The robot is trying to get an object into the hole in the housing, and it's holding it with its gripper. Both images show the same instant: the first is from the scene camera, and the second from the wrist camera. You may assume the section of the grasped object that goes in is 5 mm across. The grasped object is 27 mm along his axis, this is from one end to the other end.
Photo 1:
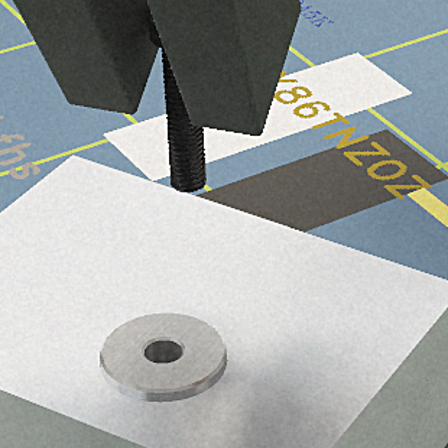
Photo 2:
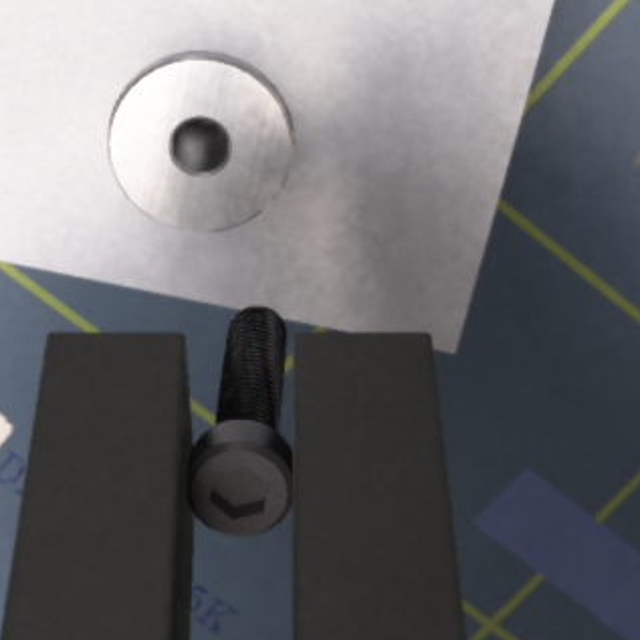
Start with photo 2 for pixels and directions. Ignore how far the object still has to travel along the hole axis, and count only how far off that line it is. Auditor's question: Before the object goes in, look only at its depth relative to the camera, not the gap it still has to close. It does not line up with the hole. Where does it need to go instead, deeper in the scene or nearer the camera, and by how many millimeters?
Nearer the camera, 4 mm
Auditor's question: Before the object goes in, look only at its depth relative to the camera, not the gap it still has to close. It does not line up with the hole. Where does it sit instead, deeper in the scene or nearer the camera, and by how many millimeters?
Deeper in the scene, 4 mm
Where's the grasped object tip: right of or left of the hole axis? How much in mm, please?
Right, 7 mm
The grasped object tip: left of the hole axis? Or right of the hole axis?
Right
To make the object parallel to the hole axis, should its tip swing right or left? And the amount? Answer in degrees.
Left, 2°
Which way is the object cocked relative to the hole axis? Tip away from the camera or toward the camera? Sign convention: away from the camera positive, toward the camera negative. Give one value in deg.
-1
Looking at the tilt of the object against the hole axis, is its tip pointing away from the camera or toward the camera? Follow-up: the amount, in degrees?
Toward, 1°
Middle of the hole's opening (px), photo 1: (163, 349)
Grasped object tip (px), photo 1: (188, 183)
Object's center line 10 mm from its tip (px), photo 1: (184, 121)
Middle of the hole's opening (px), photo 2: (200, 147)
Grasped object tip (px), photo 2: (257, 330)
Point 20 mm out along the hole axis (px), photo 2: (190, 218)
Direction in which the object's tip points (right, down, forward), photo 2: [0.03, -0.37, 0.93]
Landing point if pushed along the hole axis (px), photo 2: (262, 193)
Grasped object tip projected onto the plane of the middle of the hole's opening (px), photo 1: (192, 378)
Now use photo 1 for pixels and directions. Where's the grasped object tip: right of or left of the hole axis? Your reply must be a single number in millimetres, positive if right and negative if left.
4
